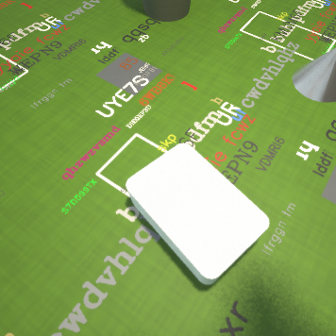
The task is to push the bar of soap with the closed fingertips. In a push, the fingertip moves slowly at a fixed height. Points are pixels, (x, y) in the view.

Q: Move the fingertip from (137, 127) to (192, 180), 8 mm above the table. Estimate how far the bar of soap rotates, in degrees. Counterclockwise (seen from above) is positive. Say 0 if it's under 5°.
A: -16
